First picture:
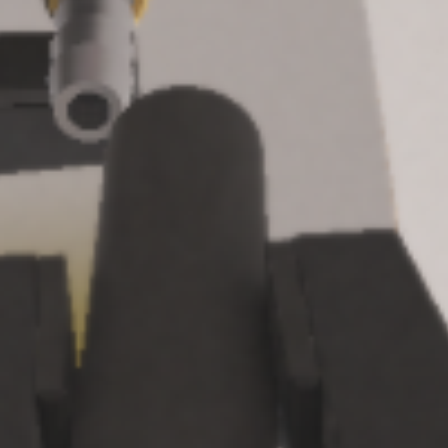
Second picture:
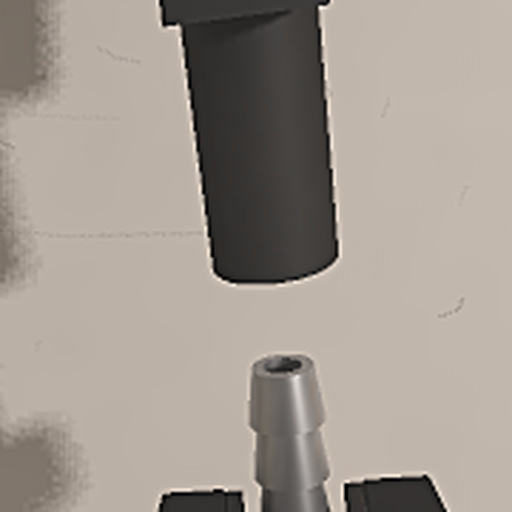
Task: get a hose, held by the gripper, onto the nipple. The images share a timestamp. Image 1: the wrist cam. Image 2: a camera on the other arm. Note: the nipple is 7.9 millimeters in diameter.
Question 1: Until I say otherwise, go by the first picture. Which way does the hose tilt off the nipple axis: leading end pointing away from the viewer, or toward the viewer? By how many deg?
1° away
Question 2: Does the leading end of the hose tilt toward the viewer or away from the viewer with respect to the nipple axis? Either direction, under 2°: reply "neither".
neither
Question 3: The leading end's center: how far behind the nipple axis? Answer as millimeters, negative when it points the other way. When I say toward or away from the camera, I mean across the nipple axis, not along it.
-0.5
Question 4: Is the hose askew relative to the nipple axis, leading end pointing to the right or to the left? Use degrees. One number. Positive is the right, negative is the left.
2
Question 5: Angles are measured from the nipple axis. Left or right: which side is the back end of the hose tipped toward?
Left
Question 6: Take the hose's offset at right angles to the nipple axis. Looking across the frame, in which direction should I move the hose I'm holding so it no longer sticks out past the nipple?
To the left.
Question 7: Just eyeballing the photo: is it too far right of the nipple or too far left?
It's too far right.
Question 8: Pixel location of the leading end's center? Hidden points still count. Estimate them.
(184, 152)
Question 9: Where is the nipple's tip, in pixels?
(88, 111)
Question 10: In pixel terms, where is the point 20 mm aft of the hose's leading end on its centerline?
(180, 283)
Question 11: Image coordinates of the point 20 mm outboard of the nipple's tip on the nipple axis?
(81, 231)
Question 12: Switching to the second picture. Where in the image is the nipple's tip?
(282, 365)
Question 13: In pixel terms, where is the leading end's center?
(275, 263)
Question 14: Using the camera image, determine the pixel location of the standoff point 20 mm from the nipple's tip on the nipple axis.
(265, 166)
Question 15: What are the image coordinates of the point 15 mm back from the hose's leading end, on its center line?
(259, 119)
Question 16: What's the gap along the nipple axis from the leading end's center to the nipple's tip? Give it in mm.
8.2 mm
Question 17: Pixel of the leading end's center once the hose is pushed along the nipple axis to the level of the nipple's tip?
(281, 336)
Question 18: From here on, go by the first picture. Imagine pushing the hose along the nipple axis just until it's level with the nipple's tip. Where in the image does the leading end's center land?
(182, 106)
